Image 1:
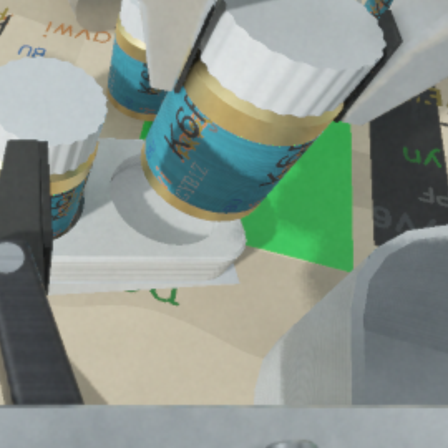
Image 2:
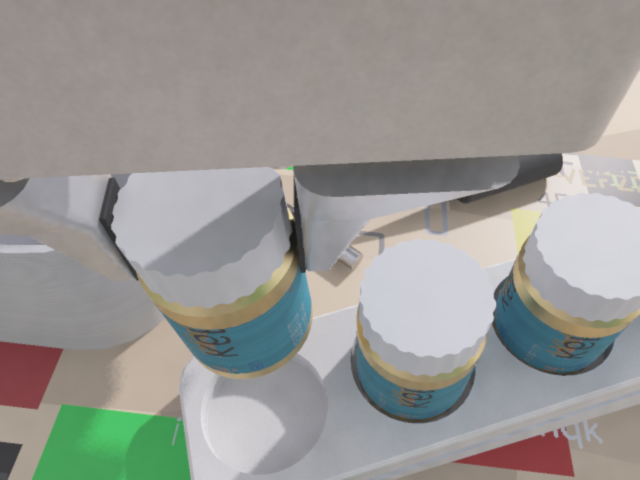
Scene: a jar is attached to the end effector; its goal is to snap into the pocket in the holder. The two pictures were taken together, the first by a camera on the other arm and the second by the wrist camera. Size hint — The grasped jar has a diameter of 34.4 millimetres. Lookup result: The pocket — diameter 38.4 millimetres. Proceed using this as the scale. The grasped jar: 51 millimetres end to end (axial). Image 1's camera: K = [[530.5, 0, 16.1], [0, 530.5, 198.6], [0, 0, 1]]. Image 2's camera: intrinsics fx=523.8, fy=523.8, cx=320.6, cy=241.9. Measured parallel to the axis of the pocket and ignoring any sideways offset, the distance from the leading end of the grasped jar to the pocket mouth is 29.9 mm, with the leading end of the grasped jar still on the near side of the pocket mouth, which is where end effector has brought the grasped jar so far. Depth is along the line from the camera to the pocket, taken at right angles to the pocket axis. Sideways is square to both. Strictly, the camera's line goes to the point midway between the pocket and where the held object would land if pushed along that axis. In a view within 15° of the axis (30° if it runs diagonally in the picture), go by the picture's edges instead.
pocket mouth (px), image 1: [165, 195]
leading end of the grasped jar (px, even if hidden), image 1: [198, 173]
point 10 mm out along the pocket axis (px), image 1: [176, 178]
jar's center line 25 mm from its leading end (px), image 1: [241, 109]
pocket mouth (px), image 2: [264, 406]
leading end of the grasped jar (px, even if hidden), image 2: [250, 319]
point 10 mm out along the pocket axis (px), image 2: [258, 395]
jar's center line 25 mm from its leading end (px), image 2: [229, 272]
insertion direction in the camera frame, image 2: [0.06, 0.56, 0.82]
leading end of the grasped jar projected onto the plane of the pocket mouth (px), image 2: [266, 361]
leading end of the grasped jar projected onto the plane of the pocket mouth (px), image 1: [163, 230]

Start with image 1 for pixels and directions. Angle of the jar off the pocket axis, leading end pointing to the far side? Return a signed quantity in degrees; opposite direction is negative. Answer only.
-1.0

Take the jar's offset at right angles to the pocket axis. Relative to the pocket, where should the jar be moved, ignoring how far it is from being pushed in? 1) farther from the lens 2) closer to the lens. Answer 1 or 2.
1

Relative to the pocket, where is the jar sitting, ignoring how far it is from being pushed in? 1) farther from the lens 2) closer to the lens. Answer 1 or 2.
2

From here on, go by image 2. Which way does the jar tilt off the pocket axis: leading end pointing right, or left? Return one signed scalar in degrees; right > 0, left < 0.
1.3
